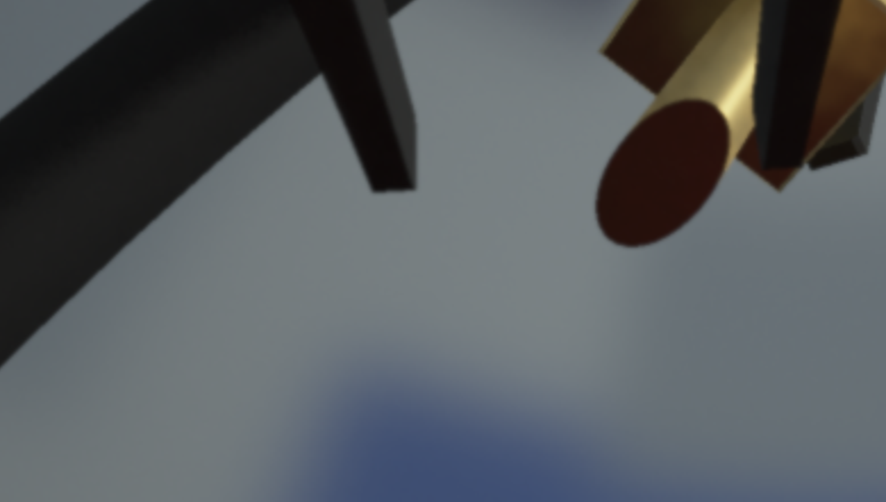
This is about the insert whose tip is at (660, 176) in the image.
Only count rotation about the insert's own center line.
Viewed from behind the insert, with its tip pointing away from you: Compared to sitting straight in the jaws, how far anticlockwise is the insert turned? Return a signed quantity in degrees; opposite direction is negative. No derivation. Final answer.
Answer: -30
